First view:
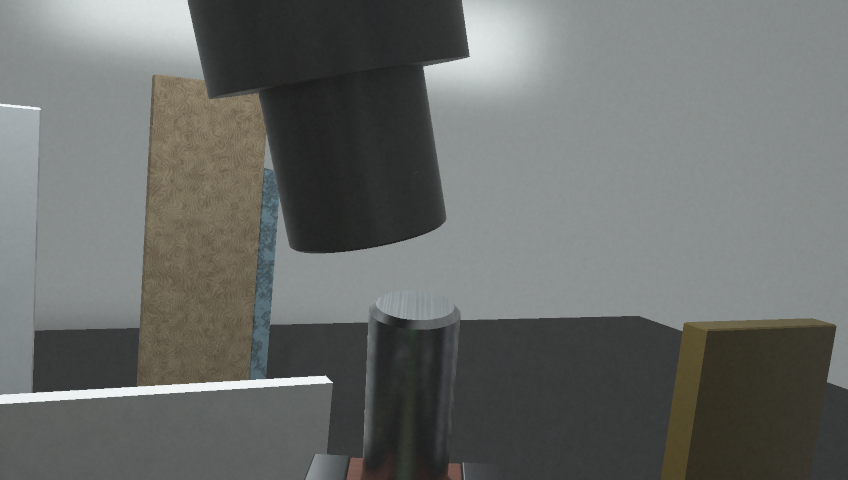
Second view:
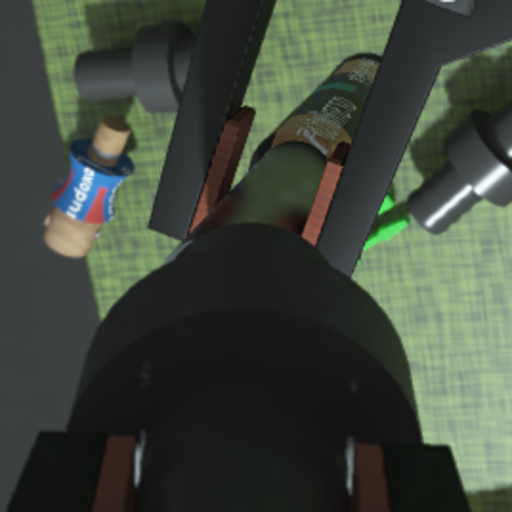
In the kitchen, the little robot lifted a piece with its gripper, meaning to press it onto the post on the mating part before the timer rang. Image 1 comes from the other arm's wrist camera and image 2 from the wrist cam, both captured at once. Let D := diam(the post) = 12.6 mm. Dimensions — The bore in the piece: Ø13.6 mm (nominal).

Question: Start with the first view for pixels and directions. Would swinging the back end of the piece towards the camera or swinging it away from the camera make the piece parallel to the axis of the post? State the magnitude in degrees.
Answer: Towards, 5°

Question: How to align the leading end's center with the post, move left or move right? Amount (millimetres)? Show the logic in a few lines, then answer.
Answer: Leading end at (368,232), post at (415,304)
Gap along the axis ≈ 11.2 mm
Pushed straight on, it lands at (365,314)
Its miss has a component of 49.2 px left
Scale that way ≈ 7.51 px/mm
Offset = 49.2 / 7.51 = 6.6 mm
=> Right, 6.6 mm

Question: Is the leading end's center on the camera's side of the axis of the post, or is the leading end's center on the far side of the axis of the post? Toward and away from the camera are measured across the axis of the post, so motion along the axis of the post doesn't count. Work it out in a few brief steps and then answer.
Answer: The first view: leading end at (368,232), post at (415,304)
The second view: leading end at (250,307), post at (206,292)
Let g be the gap along the axis, d the offset away from the first view's camera, and s the offset to the right in the first view
s ≈ -6.5 mm
In the first view it looks 8.7 mm out along the axis: 0.93 g + 0.37 d + 0.01 s = 8.7
In the second view it looks -1.7 mm out along the axis: 0.37 g + 0.87 d + 0.32 s = -1.7
Solving: g = 11.1 mm, d = -4.3 mm
=> Camera's side

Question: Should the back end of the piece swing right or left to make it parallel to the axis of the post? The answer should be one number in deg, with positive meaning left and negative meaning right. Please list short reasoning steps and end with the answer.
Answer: Leading end at (368,232)
20 mm back along its center line: (339,71)
If it were straight, that would be at (374,69)
The difference has a component of 35.9 px left
At about 8.42 px/mm, that's 35.9 / 8.42 = 4.3 mm
Its back end leans asin(4.3 / 20) = 12° that way, so its leading end points right
=> -12
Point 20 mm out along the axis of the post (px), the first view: (423,159)
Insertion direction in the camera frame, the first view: [-0.06, 0.96, 0.29]
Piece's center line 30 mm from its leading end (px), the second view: (244,460)
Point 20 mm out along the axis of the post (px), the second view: (162,350)
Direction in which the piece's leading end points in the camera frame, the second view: [-0.01, -0.27, 0.96]
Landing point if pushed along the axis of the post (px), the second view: (270,277)

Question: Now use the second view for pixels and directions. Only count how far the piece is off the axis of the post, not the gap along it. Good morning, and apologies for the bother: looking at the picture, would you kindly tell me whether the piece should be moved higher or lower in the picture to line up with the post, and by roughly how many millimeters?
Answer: Lower, by 2.2 mm

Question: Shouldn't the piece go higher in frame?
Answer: No
